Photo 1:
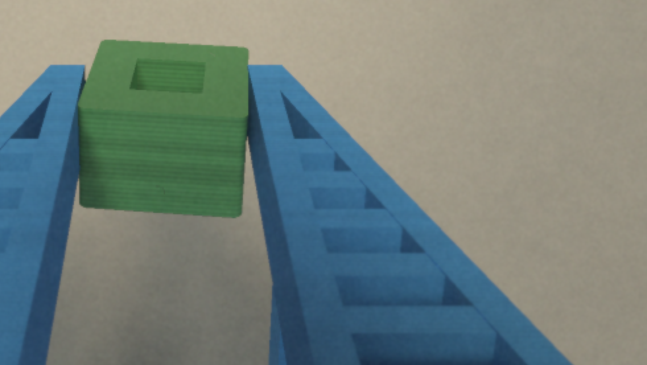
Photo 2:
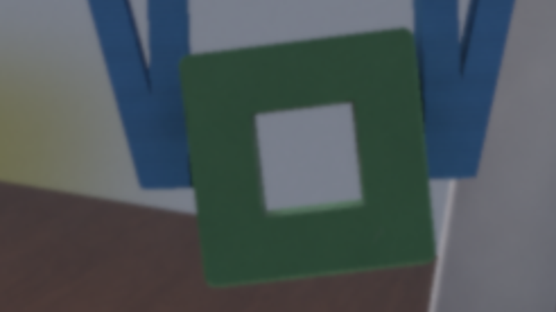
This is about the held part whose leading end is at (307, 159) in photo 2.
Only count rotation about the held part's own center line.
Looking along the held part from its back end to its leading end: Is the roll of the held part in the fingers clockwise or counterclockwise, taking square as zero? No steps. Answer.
clockwise
